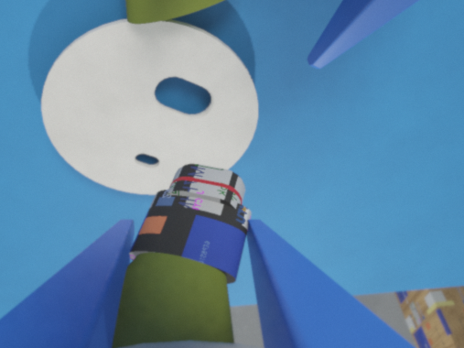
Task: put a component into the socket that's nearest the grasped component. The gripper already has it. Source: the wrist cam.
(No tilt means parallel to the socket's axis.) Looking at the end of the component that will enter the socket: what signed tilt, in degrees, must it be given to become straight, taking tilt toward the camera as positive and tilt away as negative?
4.9°
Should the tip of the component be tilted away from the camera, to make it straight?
No
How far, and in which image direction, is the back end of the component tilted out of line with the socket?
18.5° to the left
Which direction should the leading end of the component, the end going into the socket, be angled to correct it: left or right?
left
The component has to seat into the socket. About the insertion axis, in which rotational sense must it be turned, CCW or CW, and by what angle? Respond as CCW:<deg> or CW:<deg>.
CW:27.6
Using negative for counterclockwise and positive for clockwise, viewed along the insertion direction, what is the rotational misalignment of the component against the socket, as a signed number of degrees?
-27.6°
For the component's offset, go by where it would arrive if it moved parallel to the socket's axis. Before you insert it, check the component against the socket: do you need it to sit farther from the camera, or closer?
Farther
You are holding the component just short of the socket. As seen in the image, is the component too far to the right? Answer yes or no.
Yes
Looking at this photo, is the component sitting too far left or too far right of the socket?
It's sitting too far right.
